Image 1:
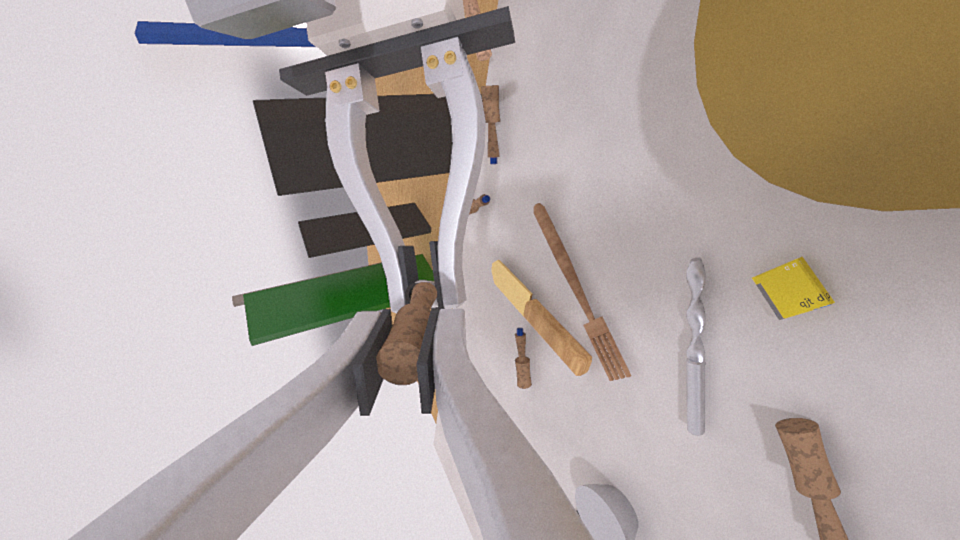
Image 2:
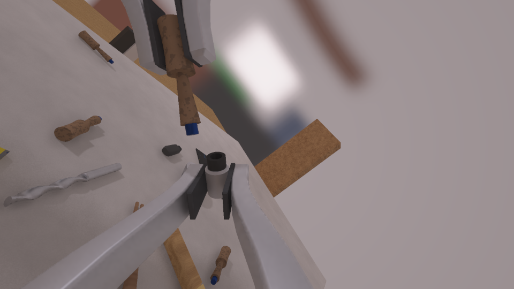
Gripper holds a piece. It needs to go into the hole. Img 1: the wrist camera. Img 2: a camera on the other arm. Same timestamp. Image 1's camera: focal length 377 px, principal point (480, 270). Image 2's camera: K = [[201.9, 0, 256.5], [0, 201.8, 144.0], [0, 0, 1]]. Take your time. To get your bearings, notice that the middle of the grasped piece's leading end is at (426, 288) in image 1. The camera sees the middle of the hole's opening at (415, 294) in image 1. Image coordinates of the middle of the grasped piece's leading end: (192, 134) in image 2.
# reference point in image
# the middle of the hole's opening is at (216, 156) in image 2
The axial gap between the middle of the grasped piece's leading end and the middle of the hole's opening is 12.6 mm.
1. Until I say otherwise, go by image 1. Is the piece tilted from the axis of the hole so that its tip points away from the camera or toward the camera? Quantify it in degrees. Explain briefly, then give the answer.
Tip at (426, 288)
50 mm back along its center line: (403, 355)
If it were straight, that would be at (358, 284)
The difference has a component of 40.0 px toward the camera
At about 3.36 px/mm, that's 40.0 / 3.36 = 11.9 mm
Its tail end leans asin(11.9 / 50) = 14° that way, so its tip points away from the camera
Answer: away, 14 degrees

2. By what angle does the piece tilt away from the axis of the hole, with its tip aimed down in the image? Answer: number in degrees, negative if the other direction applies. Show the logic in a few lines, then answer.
Tip at (426, 288)
50 mm back along its center line: (403, 355)
If it were straight, that would be at (358, 284)
The difference has a component of 70.0 px down in the image
At about 3.71 px/mm, that's 70.0 / 3.71 = 18.9 mm
Its tail end leans asin(18.9 / 50) = 22° that way, so its tip points up in the image
Answer: -22

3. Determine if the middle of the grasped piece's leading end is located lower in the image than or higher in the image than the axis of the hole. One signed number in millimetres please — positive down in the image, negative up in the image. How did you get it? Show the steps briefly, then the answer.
Tip at (426, 288), hole at (415, 294)
Gap along the axis ≈ 12.6 mm
Pushed straight in, it lands at (437, 289)
Its miss has a component of 6.1 px up in the image
Scale that way ≈ 2.31 px/mm
Offset = 6.1 / 2.31 = 2.6 mm
Answer: -2.6

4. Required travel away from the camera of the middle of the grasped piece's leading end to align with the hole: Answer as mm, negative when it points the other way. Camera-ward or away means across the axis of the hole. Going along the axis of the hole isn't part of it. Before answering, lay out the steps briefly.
Image 1: tip at (426, 288), hole at (415, 294)
Image 2: tip at (192, 134), hole at (216, 156)
Let g be the gap along the axis, d the offset away from image 1's camera, and s the offset downward in image 1
s ≈ -2.6 mm
In image 1 it looks -4.2 mm out along the axis: 0.39 g + 0.92 d + 0.02 s = -4.2
In image 2 it looks 11.5 mm out along the axis: 0.87 g - 0.17 d + 0.45 s = 11.5
Solving: g = 12.6 mm, d = -9.9 mm
Answer: +9.9
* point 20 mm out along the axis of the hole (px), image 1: (394, 293)
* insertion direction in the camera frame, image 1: [0.23, 0.07, 0.97]
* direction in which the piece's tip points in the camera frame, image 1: [-0.01, -0.32, 0.95]
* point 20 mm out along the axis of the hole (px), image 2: (212, 119)
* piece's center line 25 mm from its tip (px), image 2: (183, 83)
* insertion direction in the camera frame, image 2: [-0.01, 0.90, 0.44]
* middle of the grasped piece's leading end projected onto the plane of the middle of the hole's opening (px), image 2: (196, 157)
